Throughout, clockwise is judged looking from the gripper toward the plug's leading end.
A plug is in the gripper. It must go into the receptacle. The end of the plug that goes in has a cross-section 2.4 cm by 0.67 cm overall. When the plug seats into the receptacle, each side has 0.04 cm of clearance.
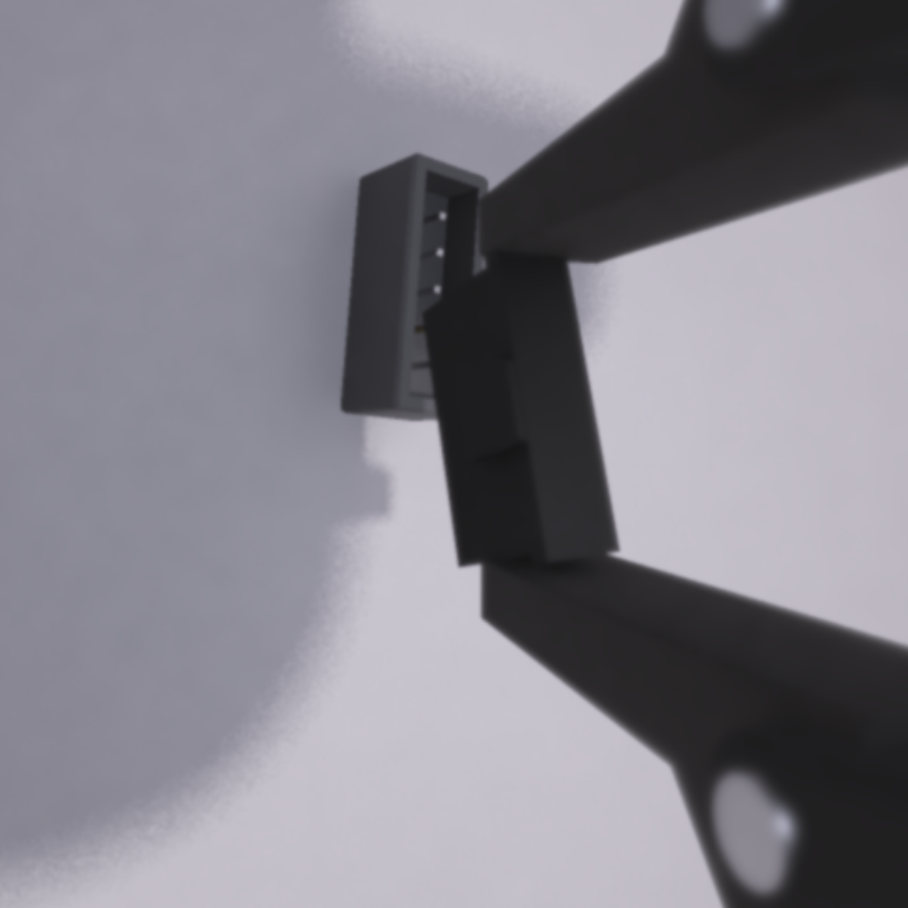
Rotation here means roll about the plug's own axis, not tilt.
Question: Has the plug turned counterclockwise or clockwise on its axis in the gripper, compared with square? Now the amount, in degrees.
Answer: 2° counterclockwise
